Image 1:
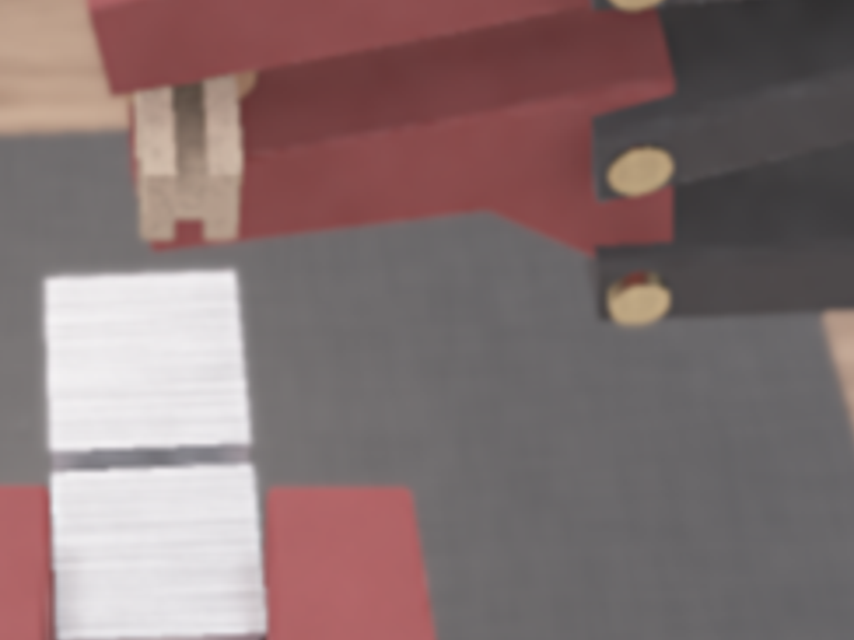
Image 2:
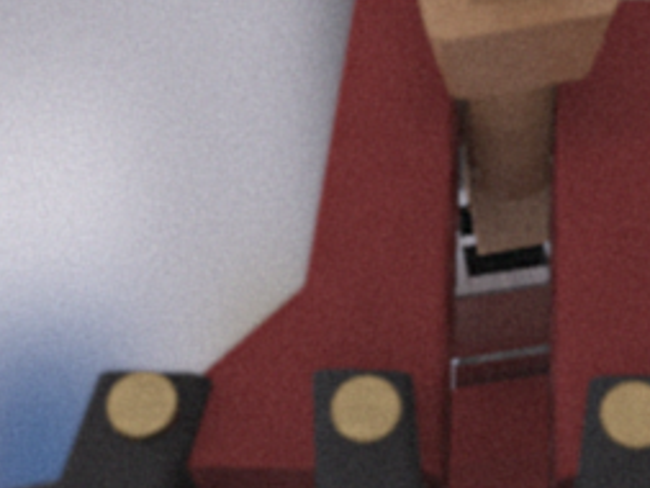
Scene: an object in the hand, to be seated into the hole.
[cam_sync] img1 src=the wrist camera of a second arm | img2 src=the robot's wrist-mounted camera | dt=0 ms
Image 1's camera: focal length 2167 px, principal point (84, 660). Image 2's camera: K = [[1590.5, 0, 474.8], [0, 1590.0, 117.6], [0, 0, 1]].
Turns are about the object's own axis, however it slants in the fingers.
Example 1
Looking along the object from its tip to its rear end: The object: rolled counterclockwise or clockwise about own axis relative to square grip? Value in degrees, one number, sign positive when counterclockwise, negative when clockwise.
-12
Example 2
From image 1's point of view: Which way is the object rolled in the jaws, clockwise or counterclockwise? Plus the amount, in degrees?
clockwise, 12°
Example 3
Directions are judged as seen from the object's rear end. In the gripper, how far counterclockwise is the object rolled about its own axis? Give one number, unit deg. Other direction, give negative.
12
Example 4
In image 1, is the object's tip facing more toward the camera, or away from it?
toward
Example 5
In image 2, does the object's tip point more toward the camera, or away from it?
away
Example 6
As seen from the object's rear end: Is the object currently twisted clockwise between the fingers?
no
